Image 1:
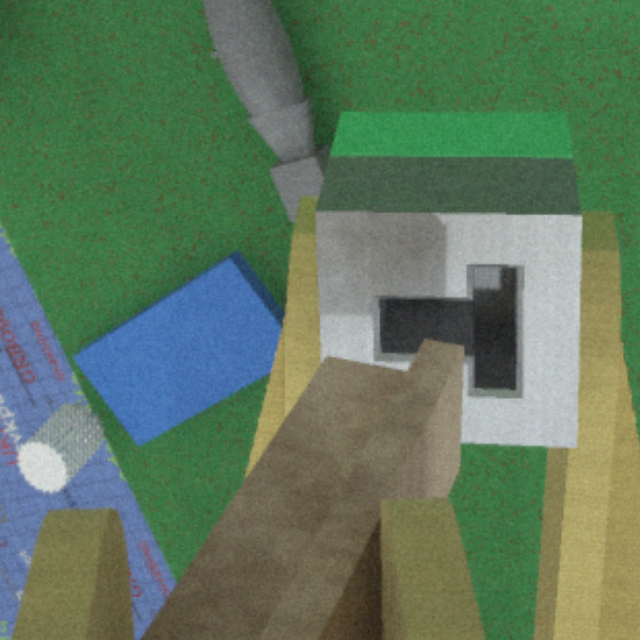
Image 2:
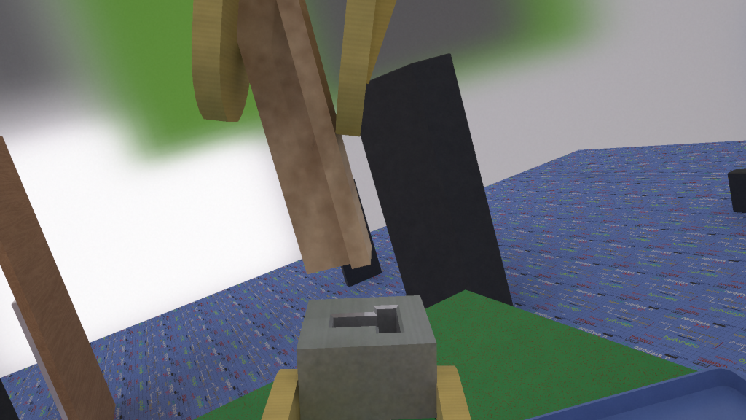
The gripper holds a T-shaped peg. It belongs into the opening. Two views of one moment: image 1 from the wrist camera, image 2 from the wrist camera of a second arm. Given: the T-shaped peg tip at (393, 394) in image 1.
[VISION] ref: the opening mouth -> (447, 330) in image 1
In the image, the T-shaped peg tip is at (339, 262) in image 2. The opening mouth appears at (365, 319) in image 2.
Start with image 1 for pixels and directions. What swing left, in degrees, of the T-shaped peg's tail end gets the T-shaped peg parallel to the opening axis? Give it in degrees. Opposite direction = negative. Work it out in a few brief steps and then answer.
Tip at (393, 394)
20 mm back along its center line: (305, 554)
If it were straight, that would be at (375, 560)
The difference has a component of 70.4 px left
At about 16.0 px/mm, that's 70.4 / 16.0 = 4.4 mm
Its tail end leans asin(4.4 / 20) = 13° that way, so its tip points right
So: -13
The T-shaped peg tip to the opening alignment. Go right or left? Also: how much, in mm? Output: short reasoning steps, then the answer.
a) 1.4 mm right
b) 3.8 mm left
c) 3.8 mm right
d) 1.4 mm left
Tip at (393, 394), opening at (447, 330)
Gap along the axis ≈ 10.0 mm
Pushed straight in, it lands at (400, 331)
Its miss has a component of 47.3 px left
Scale that way ≈ 12.52 px/mm
Offset = 47.3 / 12.52 = 3.8 mm
So: c
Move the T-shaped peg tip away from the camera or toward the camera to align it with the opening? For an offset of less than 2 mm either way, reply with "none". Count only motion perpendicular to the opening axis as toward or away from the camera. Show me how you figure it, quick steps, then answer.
Image 1: tip at (393, 394), opening at (447, 330)
Image 2: tip at (339, 262), opening at (365, 319)
Let g be the gap along the axis, d the offset away from image 1's camera, and s the offset to the right in image 1
s ≈ -3.8 mm
In image 1 it looks 5.0 mm out along the axis: 0.47 g + 0.88 d + 0.03 s = 5.0
In image 2 it looks 9.2 mm out along the axis: 0.93 g - 0.38 d - 0.03 s = 9.2
Solving: g = 10.0 mm, d = 0.5 mm
So: none
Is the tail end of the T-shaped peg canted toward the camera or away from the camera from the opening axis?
Away
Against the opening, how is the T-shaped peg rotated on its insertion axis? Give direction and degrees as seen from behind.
Clockwise 2°
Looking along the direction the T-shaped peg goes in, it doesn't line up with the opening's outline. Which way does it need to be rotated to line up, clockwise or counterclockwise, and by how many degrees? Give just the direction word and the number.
counterclockwise 2
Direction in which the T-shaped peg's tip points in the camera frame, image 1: [0.40, -0.32, 0.86]
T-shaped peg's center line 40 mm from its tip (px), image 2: (268, 10)
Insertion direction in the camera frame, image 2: [0.03, 0.98, 0.18]
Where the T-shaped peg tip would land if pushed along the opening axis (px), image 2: (342, 320)
